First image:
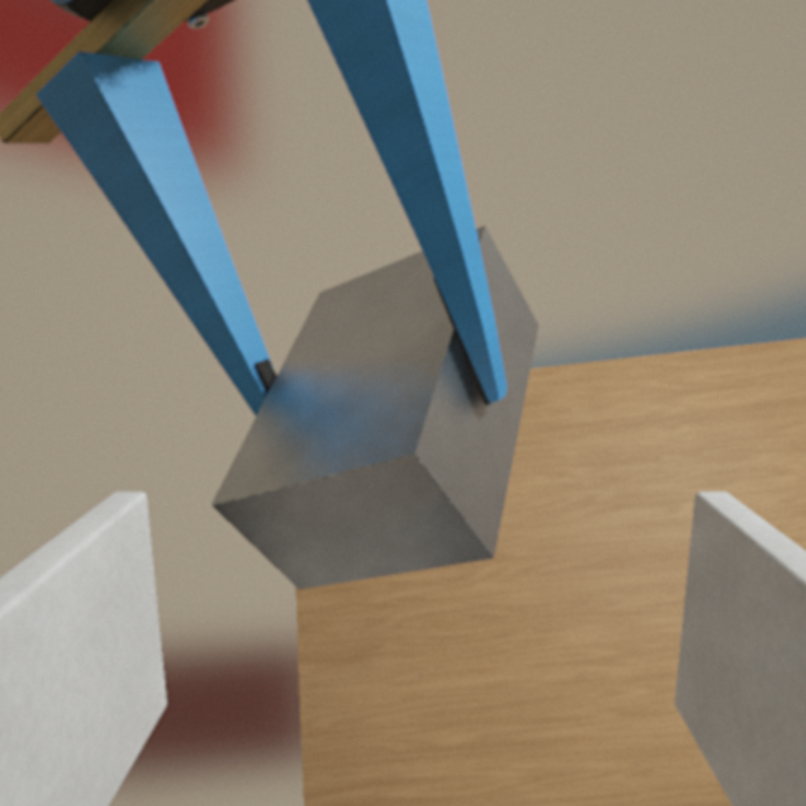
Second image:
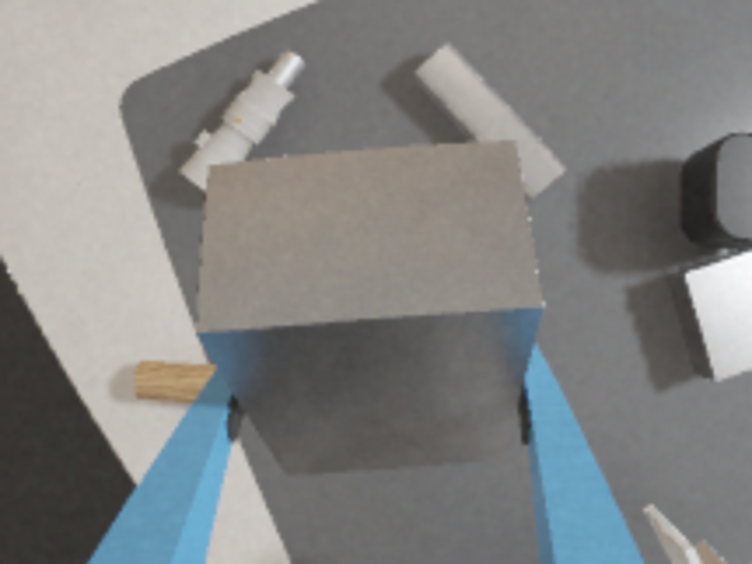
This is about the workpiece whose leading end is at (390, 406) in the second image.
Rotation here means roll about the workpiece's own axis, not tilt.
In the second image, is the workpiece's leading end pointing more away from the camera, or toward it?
Away
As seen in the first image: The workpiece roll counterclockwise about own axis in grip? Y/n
No
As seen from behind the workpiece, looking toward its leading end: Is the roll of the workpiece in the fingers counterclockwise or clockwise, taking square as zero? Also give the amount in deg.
5 degrees counterclockwise
